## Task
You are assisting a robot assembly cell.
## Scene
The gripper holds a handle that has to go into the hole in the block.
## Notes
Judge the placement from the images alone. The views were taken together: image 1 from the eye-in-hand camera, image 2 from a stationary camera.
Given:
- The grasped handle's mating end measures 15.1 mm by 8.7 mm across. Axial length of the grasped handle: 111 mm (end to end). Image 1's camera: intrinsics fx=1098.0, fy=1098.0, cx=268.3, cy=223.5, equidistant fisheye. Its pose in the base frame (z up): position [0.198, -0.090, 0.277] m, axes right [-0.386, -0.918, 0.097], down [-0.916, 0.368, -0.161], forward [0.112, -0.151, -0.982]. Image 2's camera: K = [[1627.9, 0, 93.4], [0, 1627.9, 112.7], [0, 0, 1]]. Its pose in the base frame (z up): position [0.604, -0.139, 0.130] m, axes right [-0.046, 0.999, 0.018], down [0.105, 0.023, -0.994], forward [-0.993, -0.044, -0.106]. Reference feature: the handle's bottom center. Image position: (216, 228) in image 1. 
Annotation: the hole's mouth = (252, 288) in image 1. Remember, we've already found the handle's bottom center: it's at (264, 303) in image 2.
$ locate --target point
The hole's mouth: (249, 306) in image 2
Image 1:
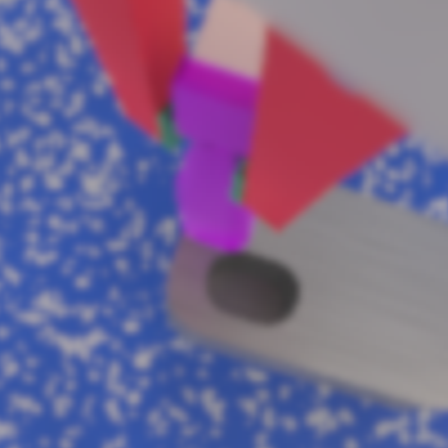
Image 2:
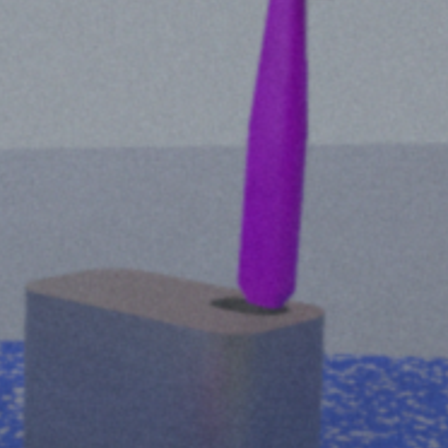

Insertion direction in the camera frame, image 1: [-0.10, 0.16, 0.98]
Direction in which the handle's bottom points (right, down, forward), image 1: [-0.05, 0.16, 0.99]
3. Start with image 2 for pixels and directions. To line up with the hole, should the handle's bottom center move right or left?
Left
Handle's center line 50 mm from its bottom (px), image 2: (280, 92)
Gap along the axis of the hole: 4.0 mm
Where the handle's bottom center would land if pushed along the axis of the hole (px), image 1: (215, 231)
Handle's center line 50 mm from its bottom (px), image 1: (218, 183)
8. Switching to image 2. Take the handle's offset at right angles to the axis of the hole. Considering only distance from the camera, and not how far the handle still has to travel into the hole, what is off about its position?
It is too close to the camera
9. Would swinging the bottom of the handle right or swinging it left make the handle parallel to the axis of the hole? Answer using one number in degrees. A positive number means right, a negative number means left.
3
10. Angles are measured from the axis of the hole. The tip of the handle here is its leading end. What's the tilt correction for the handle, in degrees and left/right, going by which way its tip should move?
3° right
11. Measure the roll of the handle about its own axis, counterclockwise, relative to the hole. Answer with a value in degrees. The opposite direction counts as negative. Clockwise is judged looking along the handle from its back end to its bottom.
-1
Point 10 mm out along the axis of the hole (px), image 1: (256, 283)
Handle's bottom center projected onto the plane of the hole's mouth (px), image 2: (264, 320)
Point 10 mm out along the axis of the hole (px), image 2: (250, 266)
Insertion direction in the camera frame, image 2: [-0.02, 0.99, 0.11]
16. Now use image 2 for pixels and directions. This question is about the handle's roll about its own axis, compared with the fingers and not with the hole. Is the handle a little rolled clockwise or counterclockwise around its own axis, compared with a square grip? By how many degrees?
Counterclockwise, 19°
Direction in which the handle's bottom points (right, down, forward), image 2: [-0.06, 0.99, 0.12]
